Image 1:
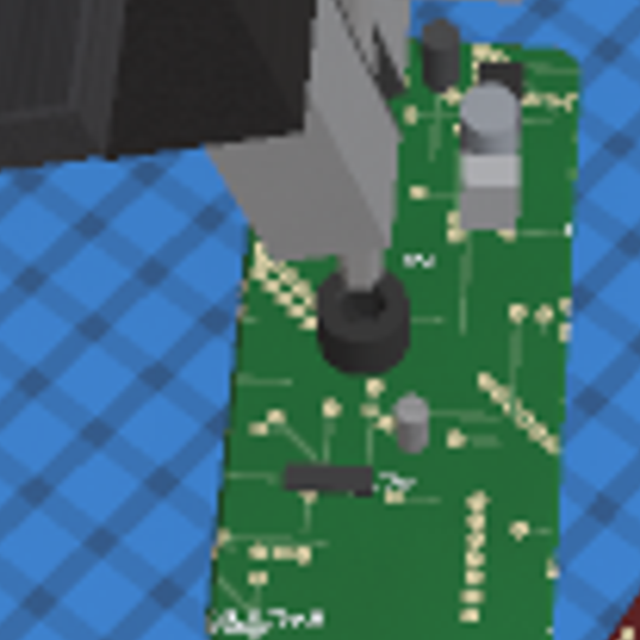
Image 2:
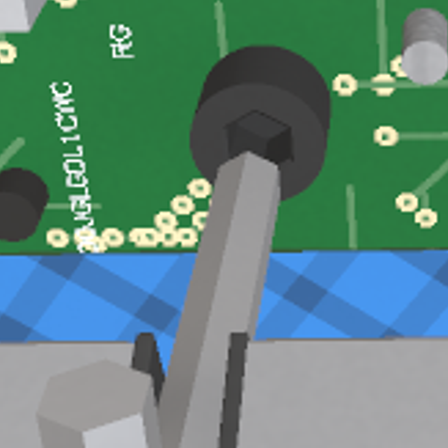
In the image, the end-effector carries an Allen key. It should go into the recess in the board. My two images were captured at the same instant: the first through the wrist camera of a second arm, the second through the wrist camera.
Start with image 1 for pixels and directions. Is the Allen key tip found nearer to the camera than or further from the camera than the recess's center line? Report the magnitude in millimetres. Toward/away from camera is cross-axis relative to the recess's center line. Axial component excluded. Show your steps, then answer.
Image 1: tip at (360, 273), recess at (361, 302)
Image 2: tip at (250, 178), recess at (257, 145)
Let g be the gap along the axis, d the offset away from image 1's camera, and s the offset to the right in image 1
s ≈ 0.0 mm
In image 1 it looks 3.1 mm out along the axis: 0.57 g + 0.82 d = 3.1
In image 2 it looks 0.0 mm across the axis (right is positive): -0.93 d - 0.37 s = 0.0
Solving: g = 5.4 mm, d = 0.0 mm
=> 0.0 mm
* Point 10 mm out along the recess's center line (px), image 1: (358, 249)
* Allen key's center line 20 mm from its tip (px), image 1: (354, 159)
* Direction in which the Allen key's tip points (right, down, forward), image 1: [-0.03, 0.35, 0.94]
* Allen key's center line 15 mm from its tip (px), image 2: (226, 288)
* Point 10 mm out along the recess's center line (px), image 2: (244, 210)
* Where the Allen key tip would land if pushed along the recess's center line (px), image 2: (257, 144)
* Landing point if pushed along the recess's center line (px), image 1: (362, 302)
